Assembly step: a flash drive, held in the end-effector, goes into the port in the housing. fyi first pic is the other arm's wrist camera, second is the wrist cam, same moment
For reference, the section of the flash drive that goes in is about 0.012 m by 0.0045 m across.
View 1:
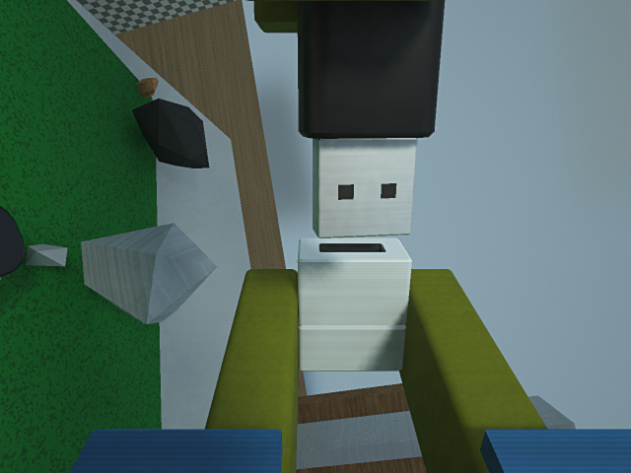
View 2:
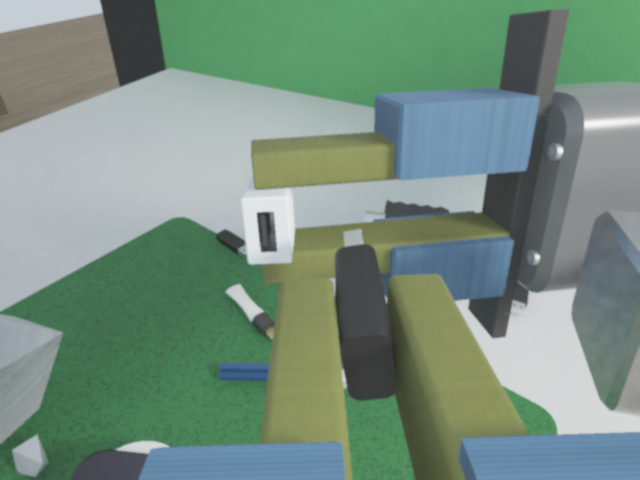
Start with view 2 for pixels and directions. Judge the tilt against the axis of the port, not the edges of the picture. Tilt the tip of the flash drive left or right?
Left
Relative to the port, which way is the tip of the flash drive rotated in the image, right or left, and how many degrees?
Right, 3 degrees
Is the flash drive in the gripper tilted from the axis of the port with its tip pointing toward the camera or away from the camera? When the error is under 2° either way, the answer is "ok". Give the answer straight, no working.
ok
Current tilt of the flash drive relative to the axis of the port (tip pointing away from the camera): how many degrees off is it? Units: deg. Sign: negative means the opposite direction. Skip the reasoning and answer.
0
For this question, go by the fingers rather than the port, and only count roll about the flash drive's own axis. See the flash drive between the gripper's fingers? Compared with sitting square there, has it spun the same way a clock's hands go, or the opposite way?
It has spun the opposite way to a clock's hands, by 8°.
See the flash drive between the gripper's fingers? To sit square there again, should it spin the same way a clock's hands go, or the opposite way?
It should spin the same way as a clock's hands, by 8°.
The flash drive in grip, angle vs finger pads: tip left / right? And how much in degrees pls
3° right
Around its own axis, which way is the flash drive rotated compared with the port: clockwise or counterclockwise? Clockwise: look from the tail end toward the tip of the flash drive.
counterclockwise
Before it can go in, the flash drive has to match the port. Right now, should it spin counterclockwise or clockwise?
clockwise
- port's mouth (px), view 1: [351, 247]
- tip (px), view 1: [360, 232]
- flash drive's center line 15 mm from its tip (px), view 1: [365, 110]
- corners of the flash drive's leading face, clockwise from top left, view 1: [312, 230], [399, 226], [411, 235], [317, 239]
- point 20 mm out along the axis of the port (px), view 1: [355, 140]
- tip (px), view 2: [355, 250]
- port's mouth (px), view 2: [267, 232]
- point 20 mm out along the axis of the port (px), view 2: [259, 265]
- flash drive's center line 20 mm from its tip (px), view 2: [360, 291]
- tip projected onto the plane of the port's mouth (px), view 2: [351, 234]
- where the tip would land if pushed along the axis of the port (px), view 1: [357, 306]
